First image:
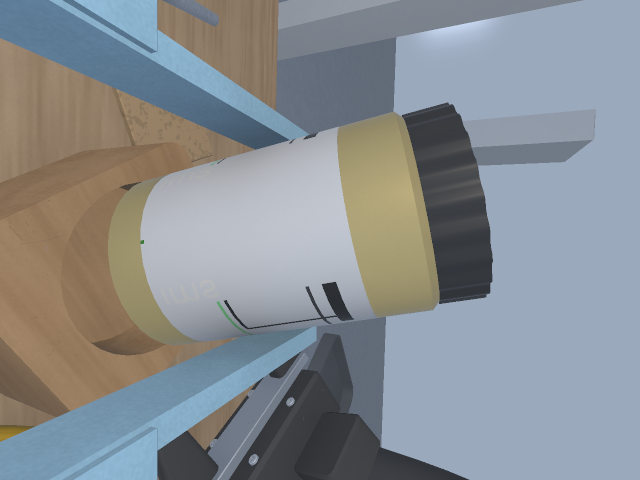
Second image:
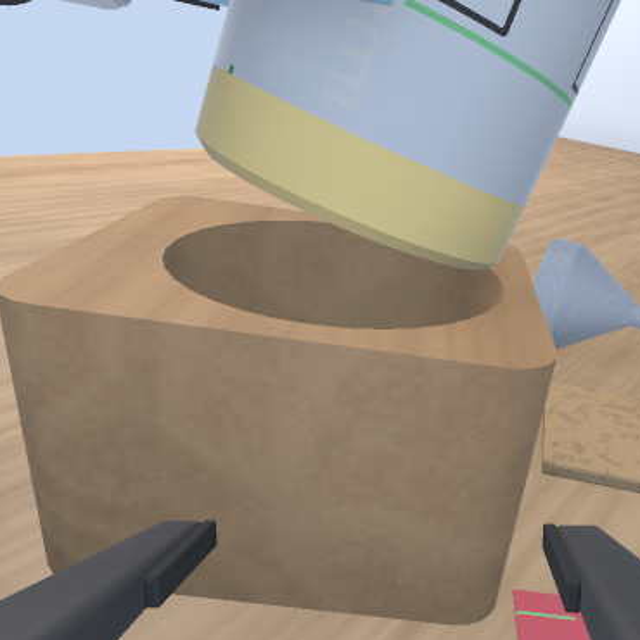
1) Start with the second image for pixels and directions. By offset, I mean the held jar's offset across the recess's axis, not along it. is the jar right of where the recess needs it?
yes
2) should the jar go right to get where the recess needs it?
no
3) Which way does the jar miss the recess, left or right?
right
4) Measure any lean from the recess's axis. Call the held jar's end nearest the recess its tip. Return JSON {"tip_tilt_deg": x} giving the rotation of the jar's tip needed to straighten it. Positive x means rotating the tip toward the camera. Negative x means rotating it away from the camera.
{"tip_tilt_deg": -4.2}
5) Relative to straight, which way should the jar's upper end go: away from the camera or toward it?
Its upper end should go toward the camera.
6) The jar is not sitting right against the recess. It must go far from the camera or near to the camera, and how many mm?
Near to the camera, by 3 mm.
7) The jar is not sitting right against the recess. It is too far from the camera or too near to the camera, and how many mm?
Too far from the camera, by 3 mm.
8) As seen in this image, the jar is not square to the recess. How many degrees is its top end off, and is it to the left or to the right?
16.1 degrees, to the right
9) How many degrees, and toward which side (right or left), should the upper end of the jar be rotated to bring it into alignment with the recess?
16.1° to the left
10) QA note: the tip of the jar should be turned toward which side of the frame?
Right
